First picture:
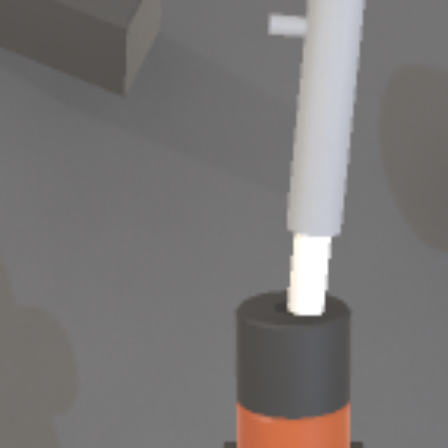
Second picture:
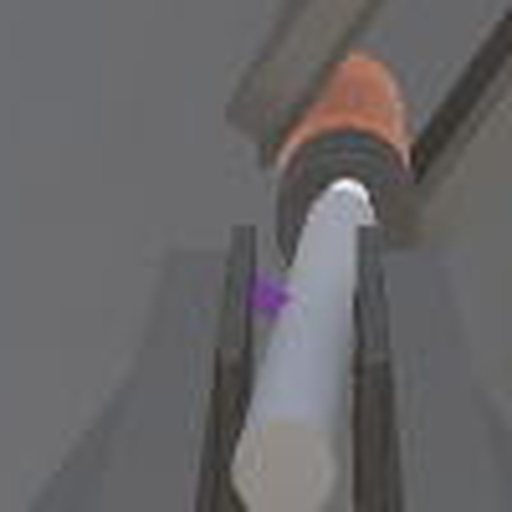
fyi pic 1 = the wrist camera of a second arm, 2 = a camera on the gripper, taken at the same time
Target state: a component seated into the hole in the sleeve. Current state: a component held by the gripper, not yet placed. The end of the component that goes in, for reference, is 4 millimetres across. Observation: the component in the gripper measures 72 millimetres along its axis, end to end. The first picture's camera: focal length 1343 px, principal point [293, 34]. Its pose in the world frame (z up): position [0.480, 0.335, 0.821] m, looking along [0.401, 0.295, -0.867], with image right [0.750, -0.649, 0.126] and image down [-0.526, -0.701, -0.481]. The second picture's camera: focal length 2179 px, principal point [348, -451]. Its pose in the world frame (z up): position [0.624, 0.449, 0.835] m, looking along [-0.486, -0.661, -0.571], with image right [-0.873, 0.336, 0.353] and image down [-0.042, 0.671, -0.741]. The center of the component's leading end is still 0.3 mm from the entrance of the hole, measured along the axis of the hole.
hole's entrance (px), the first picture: [293, 307]
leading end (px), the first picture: [305, 309]
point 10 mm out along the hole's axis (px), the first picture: [293, 220]
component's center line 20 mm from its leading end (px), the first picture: [322, 135]
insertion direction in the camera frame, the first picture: [0.00, 0.99, 0.12]
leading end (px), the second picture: [346, 201]
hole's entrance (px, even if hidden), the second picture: [346, 226]
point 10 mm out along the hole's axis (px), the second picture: [348, 261]
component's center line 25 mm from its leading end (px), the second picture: [330, 269]
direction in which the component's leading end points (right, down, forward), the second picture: [0.05, 0.08, 1.00]
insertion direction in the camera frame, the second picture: [-0.01, 0.01, 1.00]
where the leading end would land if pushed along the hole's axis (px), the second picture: [346, 200]
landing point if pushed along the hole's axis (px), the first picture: [305, 312]
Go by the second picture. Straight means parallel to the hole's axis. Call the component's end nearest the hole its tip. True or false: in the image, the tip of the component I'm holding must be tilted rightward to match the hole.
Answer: False
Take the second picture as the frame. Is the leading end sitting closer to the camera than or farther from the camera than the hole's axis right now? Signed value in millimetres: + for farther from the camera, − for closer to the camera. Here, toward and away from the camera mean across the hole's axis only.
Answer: -2.4
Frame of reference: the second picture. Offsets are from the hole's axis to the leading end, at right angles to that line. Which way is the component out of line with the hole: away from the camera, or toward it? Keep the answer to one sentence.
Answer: It is out of line toward the camera.
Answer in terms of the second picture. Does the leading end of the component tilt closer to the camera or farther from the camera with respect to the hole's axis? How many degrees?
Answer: 4.5° farther
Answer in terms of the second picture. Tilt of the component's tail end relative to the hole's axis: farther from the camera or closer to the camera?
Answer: closer
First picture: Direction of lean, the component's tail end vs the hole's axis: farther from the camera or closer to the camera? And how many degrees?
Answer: 1.5° closer
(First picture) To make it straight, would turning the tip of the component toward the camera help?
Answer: Yes
